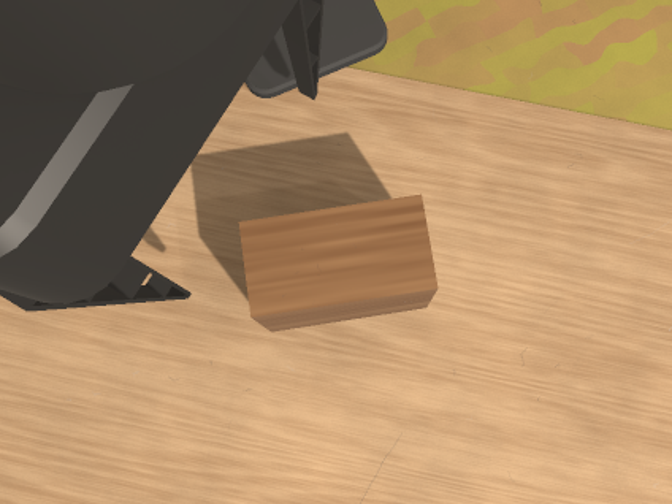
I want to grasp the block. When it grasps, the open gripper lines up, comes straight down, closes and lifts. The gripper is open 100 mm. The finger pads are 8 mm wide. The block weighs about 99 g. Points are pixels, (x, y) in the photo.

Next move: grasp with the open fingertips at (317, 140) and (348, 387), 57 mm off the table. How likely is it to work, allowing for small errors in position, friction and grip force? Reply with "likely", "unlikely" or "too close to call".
too close to call
